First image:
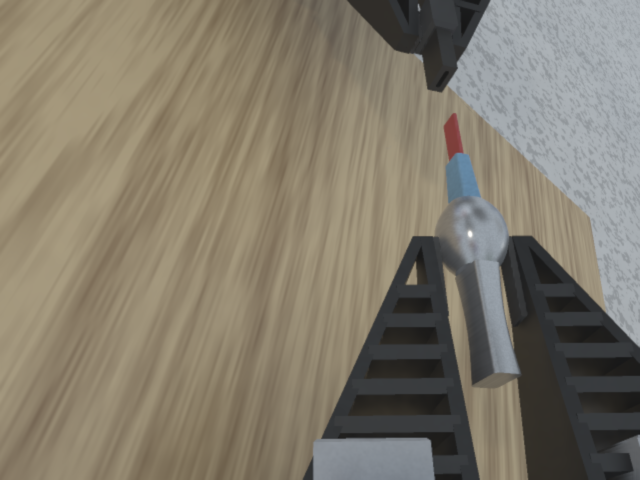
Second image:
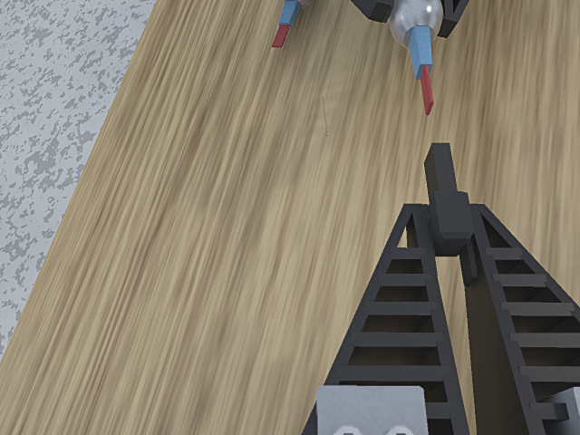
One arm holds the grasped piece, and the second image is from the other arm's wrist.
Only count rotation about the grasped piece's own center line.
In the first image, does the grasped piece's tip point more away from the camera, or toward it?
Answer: away
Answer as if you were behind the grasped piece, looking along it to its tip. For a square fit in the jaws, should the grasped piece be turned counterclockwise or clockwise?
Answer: counterclockwise
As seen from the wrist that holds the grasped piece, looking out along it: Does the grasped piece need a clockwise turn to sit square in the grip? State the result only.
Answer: no
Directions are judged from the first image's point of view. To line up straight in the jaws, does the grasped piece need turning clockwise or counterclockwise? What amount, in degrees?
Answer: 16° counterclockwise
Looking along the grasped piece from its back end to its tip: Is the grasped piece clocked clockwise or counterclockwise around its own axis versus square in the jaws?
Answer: clockwise
